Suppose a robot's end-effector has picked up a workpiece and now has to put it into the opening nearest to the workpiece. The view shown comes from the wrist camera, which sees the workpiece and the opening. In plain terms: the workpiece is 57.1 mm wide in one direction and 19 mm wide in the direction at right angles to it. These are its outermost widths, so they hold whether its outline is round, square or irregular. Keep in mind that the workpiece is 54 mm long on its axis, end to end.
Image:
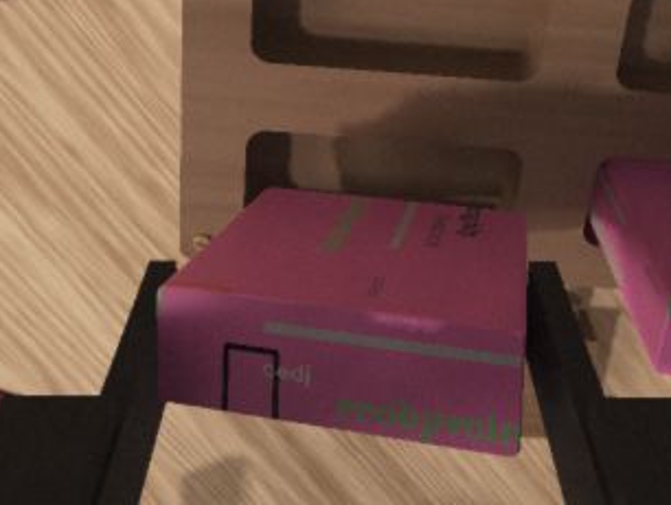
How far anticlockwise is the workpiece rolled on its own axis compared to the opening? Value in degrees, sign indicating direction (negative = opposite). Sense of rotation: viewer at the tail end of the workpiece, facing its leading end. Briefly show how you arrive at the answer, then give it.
Across its leading end, its midline runs from (262, 228) to (525, 257)
Matched to the opening, that would run from (263, 218) to (524, 268)
So it's rolled about 5° anticlockwise
Answer: +5
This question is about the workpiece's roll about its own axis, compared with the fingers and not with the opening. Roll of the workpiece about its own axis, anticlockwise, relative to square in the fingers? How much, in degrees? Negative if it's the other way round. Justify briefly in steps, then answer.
Across its leading end, its midline runs from (262, 228) to (525, 257)
Square in the fingers, that would run from (262, 232) to (526, 253)
So it's rolled about 2° clockwise
Answer: -2
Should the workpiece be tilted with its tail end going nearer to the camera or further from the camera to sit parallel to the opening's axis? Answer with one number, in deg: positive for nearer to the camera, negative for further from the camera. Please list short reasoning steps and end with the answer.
Leading end at (390, 242)
50 mm back along its center line: (336, 354)
If it were straight, that would be at (401, 444)
The difference has a component of 74.9 px nearer to the camera
At about 4.92 px/mm, that's 74.9 / 4.92 = 15.2 mm
Its tail end leans asin(15.2 / 50) = 18° that way, so its leading end points further from the camera
Answer: -18
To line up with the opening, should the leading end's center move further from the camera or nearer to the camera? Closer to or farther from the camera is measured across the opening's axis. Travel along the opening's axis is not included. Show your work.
Leading end at (390, 242), opening at (381, 186)
Gap along the axis ≈ 14.3 mm
Pushed straight in, it lands at (387, 203)
Its miss has a component of 16.9 px further from the camera
Scale that way ≈ 3.72 px/mm
Offset = 16.9 / 3.72 = 4.5 mm
Answer: Nearer
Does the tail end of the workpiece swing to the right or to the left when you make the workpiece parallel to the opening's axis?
Right
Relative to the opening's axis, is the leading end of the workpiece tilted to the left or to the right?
Right
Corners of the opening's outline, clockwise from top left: (246, 129), (525, 149), (509, 240), (242, 221)
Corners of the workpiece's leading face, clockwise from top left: (264, 186), (527, 212), (523, 302), (261, 270)
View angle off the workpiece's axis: 22°
